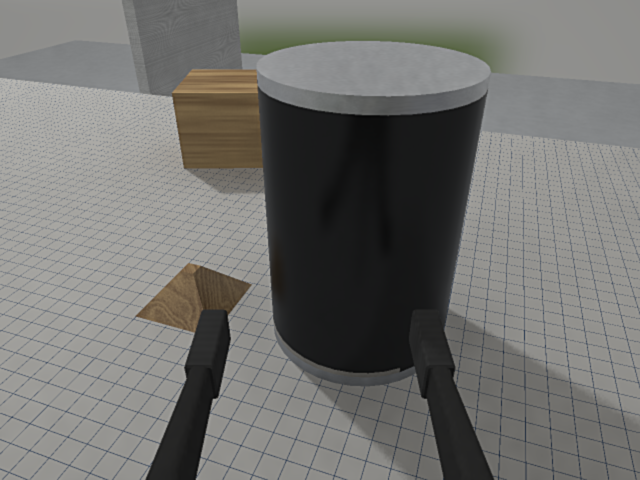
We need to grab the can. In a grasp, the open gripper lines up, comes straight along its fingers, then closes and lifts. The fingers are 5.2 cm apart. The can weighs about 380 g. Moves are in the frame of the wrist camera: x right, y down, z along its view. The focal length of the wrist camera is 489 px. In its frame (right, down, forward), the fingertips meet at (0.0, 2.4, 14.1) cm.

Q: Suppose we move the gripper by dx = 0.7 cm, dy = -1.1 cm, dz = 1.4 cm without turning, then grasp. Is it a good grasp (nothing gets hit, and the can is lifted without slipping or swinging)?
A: No

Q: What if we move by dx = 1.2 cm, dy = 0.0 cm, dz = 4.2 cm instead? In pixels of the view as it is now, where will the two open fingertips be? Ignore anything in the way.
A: (283, 305) and (423, 305)

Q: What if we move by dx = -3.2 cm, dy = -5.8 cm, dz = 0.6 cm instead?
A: (126, 126) and (300, 126)

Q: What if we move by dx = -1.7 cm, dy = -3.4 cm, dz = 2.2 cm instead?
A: (192, 211) and (348, 211)
